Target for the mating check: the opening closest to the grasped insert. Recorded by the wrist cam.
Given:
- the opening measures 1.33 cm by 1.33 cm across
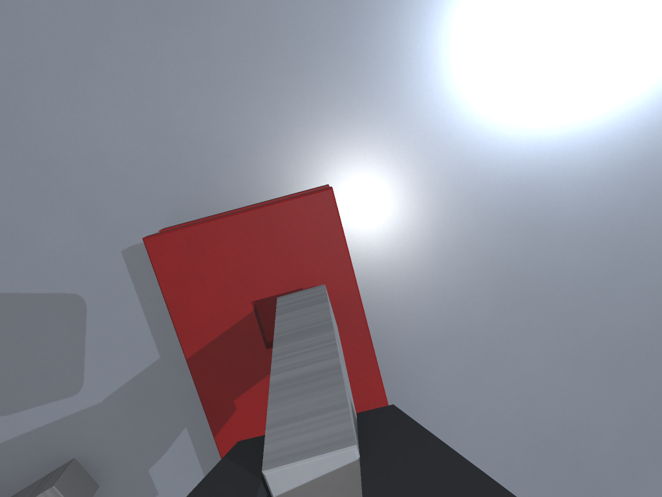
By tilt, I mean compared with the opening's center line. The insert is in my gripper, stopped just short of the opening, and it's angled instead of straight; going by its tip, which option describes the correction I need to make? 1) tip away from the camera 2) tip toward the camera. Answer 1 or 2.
1
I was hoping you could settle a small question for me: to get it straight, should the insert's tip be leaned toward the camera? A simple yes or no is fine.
No
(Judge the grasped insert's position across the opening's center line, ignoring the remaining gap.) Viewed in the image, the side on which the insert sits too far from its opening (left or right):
Right
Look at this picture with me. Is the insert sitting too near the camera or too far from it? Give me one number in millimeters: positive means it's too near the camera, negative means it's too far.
+2.8 mm
